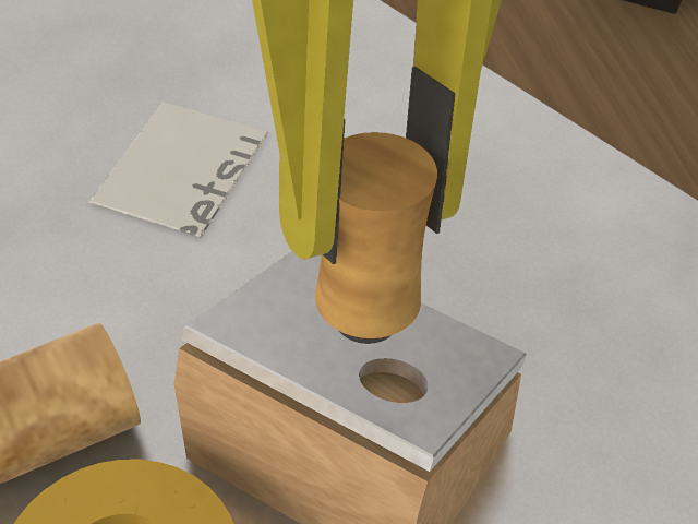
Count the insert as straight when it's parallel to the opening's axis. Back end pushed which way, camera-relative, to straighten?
Away from the camera.

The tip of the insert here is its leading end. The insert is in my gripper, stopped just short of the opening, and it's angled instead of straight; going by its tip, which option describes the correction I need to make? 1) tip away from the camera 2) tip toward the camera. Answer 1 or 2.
2

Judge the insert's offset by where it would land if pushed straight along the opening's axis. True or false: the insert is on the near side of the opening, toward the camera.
True

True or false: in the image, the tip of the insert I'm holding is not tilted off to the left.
True

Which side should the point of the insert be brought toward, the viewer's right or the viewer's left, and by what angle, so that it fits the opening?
The viewer's left, 5.4°

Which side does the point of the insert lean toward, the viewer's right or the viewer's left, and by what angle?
The viewer's right, 5.4°

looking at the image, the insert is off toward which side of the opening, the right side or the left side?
the left side
